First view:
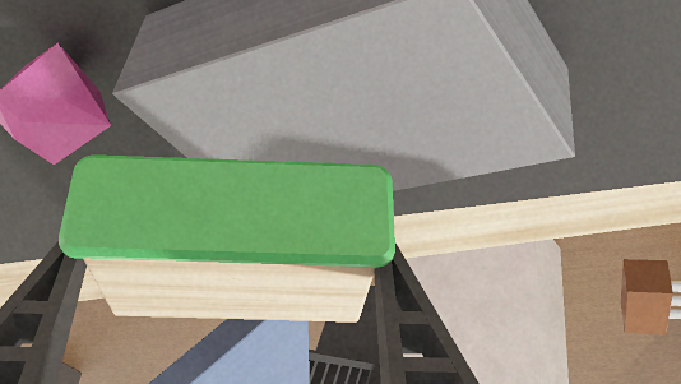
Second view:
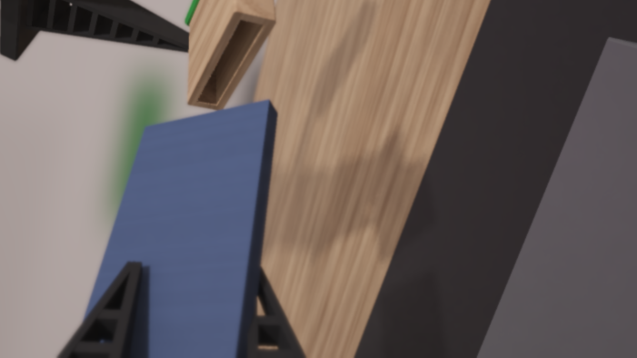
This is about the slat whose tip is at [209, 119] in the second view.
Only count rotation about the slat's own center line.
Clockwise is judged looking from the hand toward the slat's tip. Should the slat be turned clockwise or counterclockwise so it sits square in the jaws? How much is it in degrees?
clockwise, 28°
